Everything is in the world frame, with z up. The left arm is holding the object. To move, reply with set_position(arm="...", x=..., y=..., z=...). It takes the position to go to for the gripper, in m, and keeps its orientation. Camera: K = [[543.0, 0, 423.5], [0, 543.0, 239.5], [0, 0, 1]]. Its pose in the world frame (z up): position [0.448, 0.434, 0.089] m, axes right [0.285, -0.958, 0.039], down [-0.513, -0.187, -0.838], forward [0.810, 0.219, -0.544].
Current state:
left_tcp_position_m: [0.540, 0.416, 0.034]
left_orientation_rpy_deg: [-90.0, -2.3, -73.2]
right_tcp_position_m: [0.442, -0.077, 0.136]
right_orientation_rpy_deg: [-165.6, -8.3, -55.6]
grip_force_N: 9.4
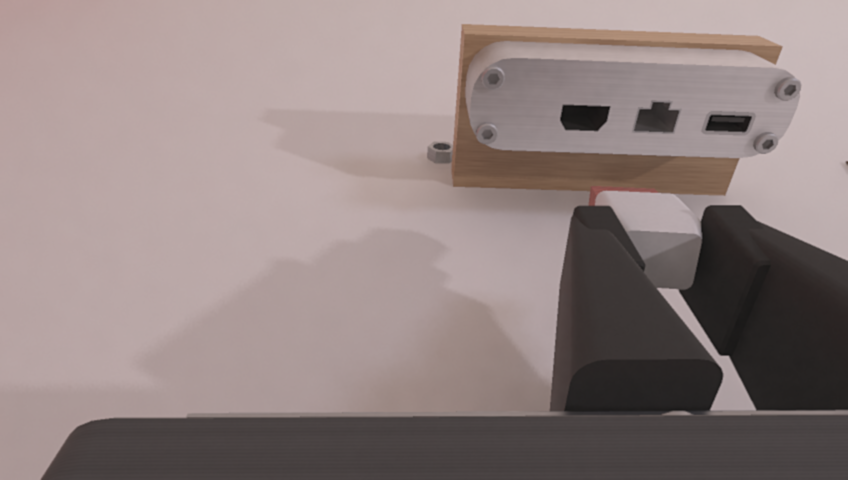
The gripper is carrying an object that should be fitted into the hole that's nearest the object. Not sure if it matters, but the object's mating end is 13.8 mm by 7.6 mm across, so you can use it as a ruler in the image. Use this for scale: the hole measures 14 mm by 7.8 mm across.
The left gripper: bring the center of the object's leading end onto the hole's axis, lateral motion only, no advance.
set_position(arm="left", x=0.541, y=0.414, z=0.037)
